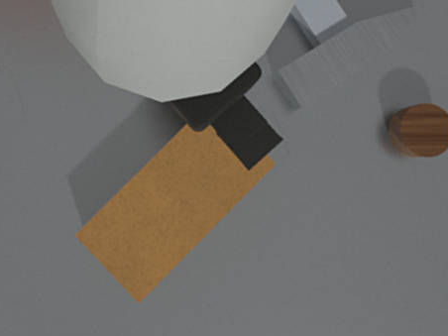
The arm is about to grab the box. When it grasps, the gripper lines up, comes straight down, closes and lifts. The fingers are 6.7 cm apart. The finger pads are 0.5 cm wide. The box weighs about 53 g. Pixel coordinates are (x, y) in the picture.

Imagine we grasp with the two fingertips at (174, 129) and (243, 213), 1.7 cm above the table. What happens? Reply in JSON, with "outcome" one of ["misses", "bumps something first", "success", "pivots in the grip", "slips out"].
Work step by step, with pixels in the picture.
Way in: clear.
The fingers overlap it by 1.7 cm from their tips.
Width at the pads: 5.4 cm
Once gripped, the pads press on it head-on.
Weight: about 53 g
Center of mass: (176, 197), 2.6 cm horizontally from the middle of where it's gripped
The pads can hold that.
Answer: {"outcome": "success"}
